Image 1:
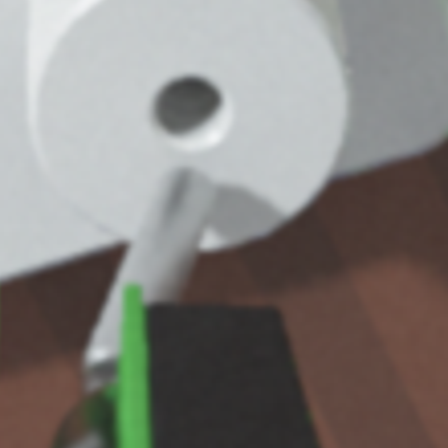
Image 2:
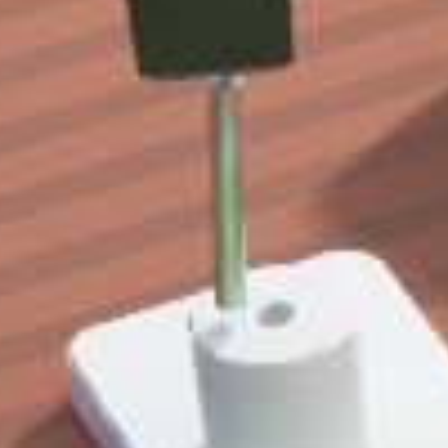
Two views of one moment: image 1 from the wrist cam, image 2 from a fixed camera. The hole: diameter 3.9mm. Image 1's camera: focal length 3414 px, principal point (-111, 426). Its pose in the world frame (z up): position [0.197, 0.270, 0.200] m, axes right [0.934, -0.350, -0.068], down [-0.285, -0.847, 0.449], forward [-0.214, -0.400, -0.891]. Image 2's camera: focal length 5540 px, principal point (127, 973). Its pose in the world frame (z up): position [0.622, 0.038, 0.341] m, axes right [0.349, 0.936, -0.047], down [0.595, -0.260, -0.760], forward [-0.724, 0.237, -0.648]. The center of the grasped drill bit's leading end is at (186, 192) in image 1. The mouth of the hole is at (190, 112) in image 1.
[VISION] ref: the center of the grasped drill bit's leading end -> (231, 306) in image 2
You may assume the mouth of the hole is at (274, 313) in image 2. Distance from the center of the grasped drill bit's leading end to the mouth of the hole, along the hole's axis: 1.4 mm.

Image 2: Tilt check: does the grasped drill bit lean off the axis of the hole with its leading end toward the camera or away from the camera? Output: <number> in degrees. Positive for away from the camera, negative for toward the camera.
-10

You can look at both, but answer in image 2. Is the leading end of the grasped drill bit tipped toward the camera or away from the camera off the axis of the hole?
Toward

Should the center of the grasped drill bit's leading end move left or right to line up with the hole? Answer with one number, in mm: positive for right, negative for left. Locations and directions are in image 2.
4.3

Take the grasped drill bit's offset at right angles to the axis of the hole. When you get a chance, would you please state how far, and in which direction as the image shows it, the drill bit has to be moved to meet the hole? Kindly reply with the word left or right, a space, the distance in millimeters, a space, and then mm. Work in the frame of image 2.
right 4.3 mm
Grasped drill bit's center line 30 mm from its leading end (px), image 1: (96, 427)
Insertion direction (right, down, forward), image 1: [0.04, -0.51, 0.86]
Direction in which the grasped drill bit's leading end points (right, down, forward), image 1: [0.22, -0.43, 0.88]
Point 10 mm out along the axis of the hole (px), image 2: (264, 232)
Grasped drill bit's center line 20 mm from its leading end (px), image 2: (225, 123)
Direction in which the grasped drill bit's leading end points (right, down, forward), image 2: [0.04, 0.85, 0.53]
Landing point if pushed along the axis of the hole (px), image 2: (232, 317)
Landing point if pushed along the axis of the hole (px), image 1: (185, 181)
